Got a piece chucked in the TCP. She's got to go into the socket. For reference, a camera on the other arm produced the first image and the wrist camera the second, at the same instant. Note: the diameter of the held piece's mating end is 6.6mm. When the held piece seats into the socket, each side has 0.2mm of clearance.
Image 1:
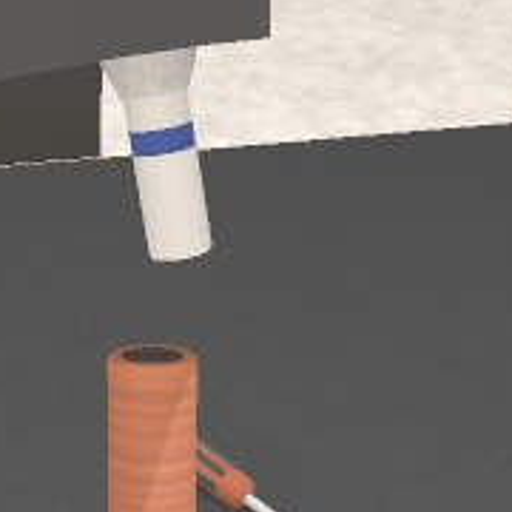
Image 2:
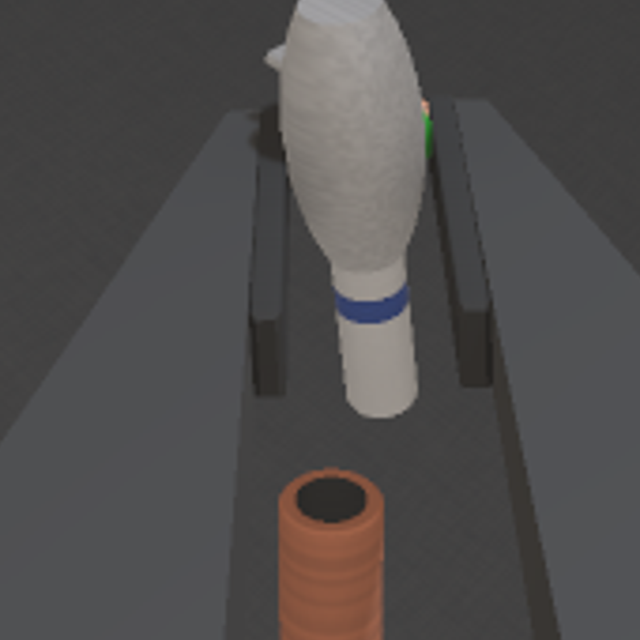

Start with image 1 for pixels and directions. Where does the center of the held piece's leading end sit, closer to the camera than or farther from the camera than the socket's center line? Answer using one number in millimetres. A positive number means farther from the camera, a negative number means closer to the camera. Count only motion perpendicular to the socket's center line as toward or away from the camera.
-3.7

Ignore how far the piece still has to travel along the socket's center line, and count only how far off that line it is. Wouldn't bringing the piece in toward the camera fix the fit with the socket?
No

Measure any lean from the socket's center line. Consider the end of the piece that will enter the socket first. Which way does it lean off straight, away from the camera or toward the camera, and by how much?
Away from the camera, 3°

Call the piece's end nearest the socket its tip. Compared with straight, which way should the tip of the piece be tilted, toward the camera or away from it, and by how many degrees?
Toward the camera, 3°
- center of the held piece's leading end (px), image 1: (181, 252)
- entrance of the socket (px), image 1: (152, 355)
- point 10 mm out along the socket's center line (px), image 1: (152, 266)
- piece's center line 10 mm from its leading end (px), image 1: (165, 158)
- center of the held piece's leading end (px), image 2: (382, 393)
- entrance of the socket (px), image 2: (331, 499)
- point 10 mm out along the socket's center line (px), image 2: (331, 408)
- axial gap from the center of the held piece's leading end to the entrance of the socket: 12.2 mm
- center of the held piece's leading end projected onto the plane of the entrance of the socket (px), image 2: (380, 505)
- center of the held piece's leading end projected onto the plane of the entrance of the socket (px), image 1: (180, 364)
